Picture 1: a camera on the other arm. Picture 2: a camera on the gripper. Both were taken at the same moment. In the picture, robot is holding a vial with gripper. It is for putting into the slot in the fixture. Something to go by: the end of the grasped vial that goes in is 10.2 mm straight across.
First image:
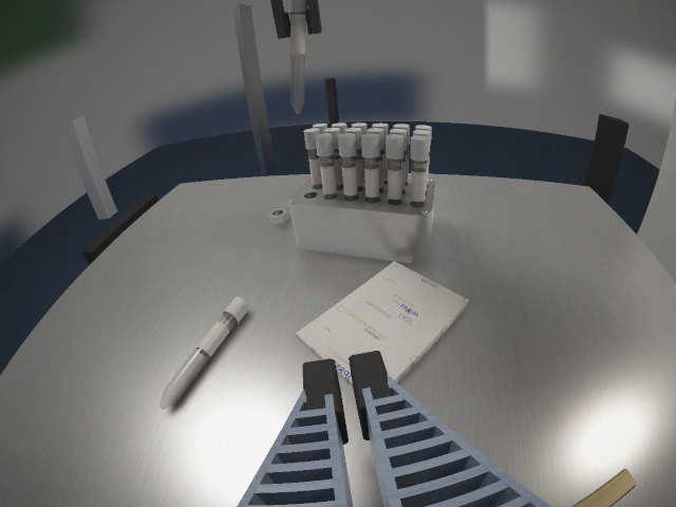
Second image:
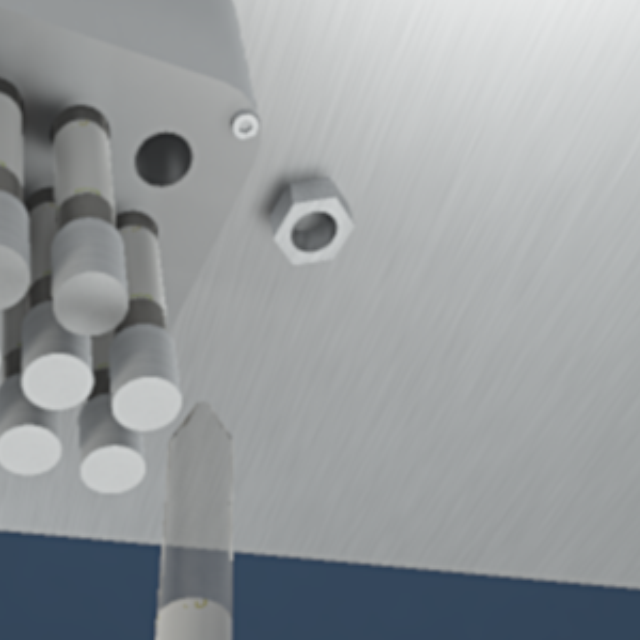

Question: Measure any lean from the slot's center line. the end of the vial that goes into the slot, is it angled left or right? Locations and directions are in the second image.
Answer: right
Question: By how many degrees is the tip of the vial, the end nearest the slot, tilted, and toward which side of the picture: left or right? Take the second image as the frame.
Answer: 7° to the right
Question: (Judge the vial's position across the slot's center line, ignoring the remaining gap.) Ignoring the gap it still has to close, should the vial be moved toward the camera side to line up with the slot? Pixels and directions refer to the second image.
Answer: Yes
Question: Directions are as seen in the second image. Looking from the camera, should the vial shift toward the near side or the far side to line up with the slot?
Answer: Near side
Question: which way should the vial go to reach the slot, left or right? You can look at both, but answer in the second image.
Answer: left
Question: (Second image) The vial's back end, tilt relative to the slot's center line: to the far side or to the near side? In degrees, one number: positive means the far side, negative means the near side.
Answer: -1
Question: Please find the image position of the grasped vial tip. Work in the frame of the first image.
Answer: [297, 114]
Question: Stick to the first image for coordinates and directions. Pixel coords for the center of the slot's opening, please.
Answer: [310, 195]
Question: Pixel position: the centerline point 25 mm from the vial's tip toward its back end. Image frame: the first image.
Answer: [297, 80]
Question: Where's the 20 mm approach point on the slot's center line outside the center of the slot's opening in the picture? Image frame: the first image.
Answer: [307, 172]
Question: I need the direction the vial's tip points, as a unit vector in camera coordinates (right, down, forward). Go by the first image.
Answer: [-0.03, 0.81, 0.59]
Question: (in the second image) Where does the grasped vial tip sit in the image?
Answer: [202, 407]
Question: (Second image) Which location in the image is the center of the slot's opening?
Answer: [163, 160]
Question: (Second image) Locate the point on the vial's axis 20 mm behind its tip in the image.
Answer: [199, 498]
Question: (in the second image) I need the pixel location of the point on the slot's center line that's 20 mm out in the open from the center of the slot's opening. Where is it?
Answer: [171, 224]
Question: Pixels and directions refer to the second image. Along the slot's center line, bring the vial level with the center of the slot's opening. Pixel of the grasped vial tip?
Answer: [170, 169]
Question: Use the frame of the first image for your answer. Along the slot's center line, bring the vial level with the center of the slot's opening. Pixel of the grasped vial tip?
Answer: [309, 194]
